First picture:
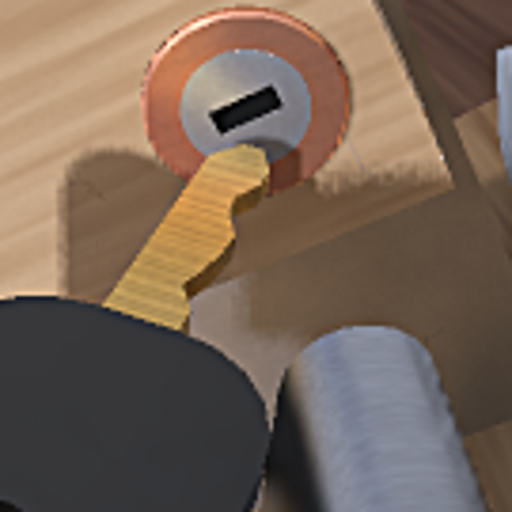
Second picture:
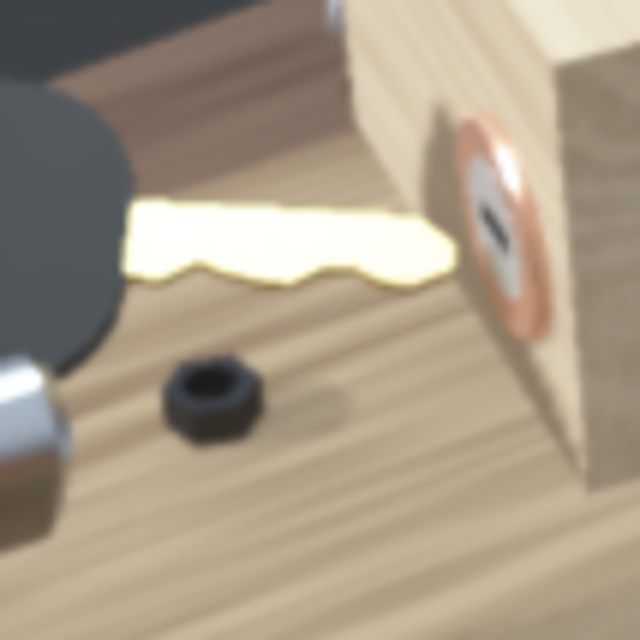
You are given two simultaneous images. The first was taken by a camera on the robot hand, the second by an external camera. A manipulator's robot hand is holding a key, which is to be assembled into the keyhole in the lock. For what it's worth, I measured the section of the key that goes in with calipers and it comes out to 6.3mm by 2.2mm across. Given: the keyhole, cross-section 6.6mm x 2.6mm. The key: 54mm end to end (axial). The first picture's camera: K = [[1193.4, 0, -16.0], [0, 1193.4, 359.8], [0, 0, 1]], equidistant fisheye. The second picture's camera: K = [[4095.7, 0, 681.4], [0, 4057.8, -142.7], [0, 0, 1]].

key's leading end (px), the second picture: (452, 261)
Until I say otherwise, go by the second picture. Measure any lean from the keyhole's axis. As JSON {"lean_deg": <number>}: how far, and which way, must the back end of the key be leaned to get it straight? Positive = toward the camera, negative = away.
{"lean_deg": 14}
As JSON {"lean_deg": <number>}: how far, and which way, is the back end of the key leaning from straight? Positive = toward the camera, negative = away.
{"lean_deg": -14}
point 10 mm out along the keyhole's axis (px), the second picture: (379, 258)
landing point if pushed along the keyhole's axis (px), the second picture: (494, 250)
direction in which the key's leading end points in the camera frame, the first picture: [0.49, -0.62, 0.61]
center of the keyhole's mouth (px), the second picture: (495, 227)
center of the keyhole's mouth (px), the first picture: (246, 109)
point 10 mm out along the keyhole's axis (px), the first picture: (252, 162)
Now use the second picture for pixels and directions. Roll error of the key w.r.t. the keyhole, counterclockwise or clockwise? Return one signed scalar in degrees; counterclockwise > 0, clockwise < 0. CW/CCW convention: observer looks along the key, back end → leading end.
-31
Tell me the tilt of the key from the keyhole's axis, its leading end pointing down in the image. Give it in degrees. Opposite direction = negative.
18
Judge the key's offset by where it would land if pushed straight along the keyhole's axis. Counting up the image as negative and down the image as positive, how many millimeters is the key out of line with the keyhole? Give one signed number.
+1.8 mm
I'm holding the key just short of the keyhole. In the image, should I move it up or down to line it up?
up
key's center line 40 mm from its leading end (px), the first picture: (55, 454)
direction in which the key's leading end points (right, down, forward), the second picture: [1.00, 0.06, 0.02]
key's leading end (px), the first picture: (252, 157)
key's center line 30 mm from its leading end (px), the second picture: (86, 242)
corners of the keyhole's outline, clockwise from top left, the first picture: (208, 113), (272, 84), (284, 106), (220, 134)
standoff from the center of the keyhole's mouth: 3.6 mm
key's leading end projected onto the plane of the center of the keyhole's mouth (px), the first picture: (250, 138)
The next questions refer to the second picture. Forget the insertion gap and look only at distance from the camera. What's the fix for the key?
Move it toward the camera.
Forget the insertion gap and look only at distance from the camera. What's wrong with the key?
Too far from the camera.
